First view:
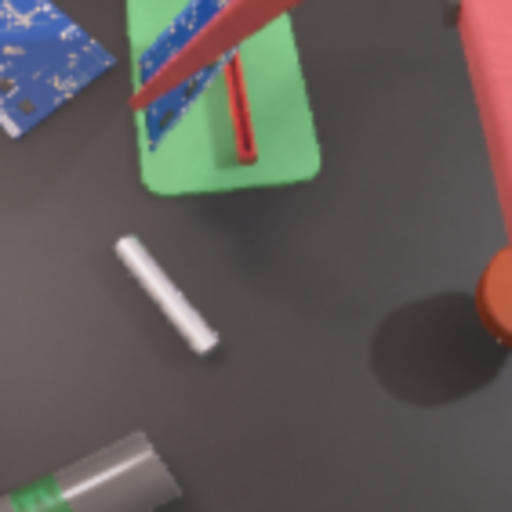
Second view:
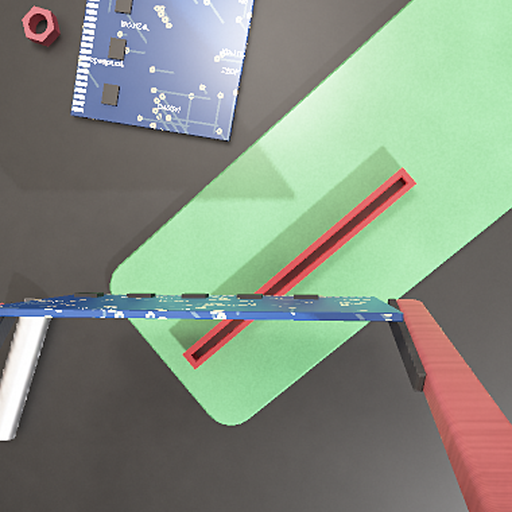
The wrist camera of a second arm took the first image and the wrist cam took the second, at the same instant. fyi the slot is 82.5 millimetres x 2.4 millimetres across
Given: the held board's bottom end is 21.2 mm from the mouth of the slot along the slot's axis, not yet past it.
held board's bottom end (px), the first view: (219, 70)
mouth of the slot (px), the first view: (232, 60)
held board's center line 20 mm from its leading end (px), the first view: (219, 36)
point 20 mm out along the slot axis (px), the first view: (233, 28)
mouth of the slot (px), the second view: (294, 272)
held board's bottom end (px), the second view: (221, 298)
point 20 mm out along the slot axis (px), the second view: (292, 274)
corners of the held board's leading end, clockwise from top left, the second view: (84, 294), (367, 296), (366, 302), (84, 299)
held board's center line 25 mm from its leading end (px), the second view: (205, 304)
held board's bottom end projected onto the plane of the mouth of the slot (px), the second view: (231, 293)
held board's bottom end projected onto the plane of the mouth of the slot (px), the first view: (219, 102)

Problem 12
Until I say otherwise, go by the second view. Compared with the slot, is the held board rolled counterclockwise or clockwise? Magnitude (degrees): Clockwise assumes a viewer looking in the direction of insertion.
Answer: 40.6 degrees clockwise

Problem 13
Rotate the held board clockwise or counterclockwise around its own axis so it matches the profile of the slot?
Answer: counterclockwise

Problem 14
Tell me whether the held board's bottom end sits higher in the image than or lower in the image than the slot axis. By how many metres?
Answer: 0.0065 m lower

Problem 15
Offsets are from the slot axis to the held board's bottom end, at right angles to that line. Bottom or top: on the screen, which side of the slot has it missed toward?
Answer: bottom

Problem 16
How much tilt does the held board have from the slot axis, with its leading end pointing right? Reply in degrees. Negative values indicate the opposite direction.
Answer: -0.4
